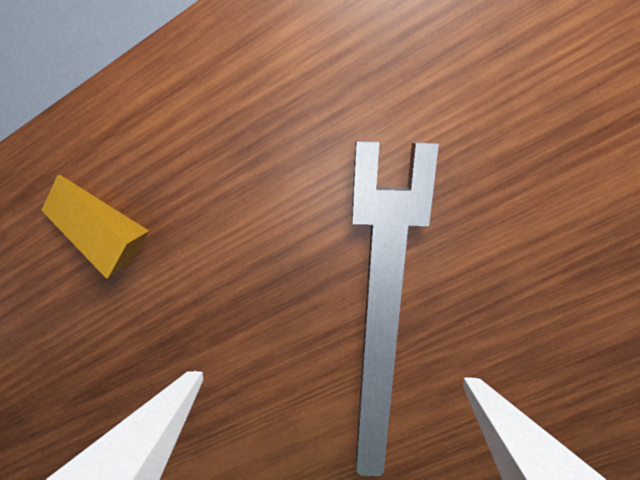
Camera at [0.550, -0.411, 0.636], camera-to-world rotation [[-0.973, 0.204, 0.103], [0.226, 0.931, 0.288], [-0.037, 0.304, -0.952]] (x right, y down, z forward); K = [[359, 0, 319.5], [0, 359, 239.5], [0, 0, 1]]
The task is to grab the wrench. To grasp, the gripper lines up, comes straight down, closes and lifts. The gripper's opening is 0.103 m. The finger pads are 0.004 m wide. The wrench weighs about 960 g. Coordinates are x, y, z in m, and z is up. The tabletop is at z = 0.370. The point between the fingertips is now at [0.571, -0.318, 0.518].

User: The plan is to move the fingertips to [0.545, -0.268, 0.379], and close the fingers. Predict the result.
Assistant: It's held firmly, and lifts cleanly.
